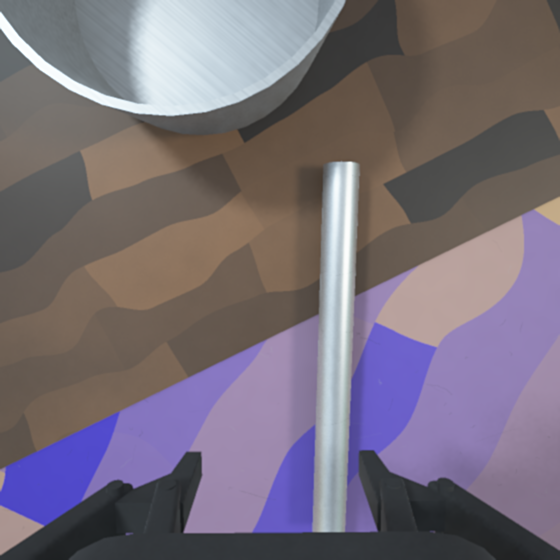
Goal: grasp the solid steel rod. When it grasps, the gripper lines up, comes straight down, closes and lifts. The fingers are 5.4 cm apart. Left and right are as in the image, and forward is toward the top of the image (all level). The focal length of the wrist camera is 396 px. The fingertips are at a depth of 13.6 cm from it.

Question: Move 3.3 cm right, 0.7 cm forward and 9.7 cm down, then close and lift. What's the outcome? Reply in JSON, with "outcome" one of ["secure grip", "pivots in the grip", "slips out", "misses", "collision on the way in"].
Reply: {"outcome": "secure grip"}

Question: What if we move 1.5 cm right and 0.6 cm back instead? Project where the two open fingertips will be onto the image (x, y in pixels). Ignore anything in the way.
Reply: [245, 481] and [401, 480]

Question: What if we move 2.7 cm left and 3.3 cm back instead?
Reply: [126, 551] and [278, 550]
